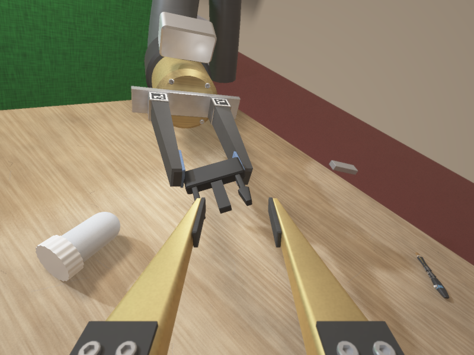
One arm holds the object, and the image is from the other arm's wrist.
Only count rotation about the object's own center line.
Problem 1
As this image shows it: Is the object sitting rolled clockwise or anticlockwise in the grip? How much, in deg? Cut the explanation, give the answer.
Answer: Anticlockwise, 20 degrees
